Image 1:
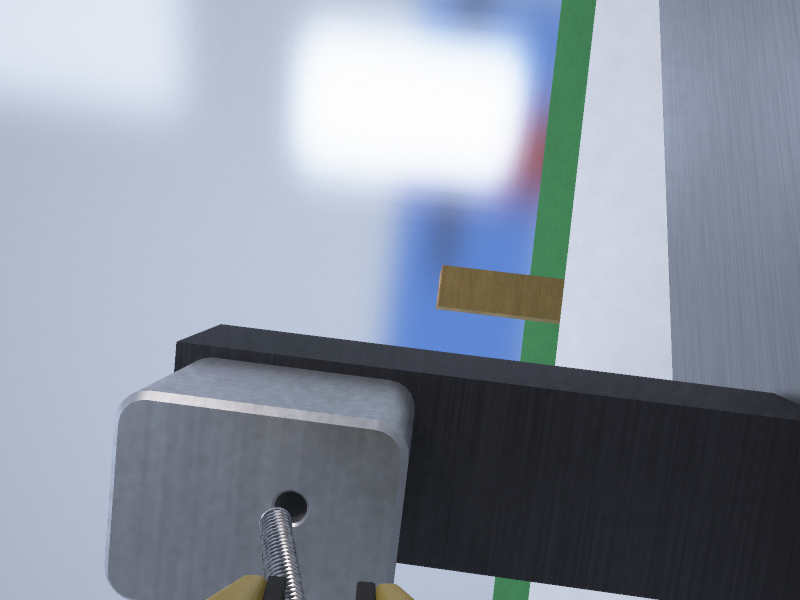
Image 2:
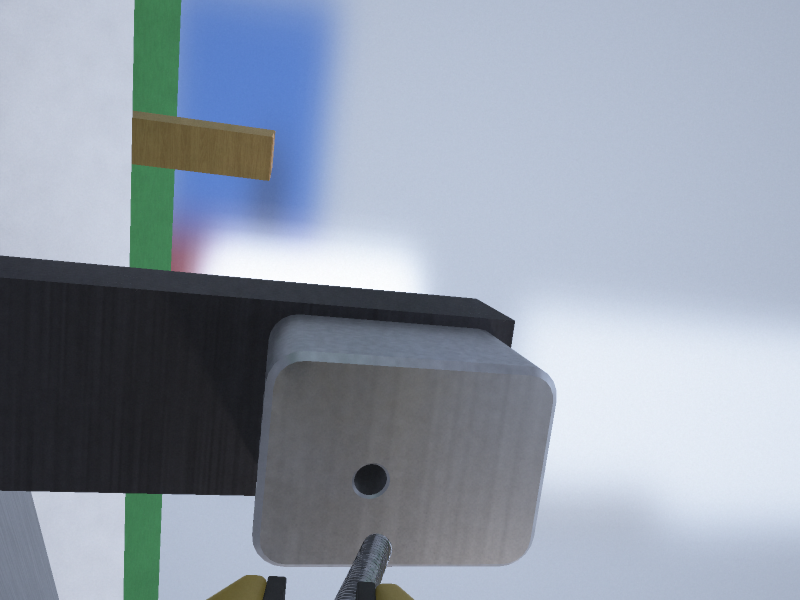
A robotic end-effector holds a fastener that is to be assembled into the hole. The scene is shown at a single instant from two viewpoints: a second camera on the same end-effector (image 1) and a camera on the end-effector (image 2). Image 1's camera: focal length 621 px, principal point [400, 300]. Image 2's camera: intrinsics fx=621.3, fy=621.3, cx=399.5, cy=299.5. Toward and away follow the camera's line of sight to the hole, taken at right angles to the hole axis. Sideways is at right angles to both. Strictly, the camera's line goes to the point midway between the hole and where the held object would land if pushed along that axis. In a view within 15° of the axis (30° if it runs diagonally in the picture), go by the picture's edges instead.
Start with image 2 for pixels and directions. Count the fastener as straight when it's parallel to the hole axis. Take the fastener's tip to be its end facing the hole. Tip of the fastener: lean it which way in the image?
Left
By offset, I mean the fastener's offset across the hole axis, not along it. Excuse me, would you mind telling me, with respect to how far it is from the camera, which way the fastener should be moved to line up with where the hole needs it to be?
Nearer the camera
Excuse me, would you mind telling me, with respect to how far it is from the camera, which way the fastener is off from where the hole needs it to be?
Too far from the camera
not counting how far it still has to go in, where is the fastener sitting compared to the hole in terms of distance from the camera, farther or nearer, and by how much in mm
farther, 3.2 mm
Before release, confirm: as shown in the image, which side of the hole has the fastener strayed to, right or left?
Left
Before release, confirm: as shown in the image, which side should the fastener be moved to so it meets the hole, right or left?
Right
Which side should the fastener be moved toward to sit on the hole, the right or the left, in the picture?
right
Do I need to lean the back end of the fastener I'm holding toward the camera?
No.
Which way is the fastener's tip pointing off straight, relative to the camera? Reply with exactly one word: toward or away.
away
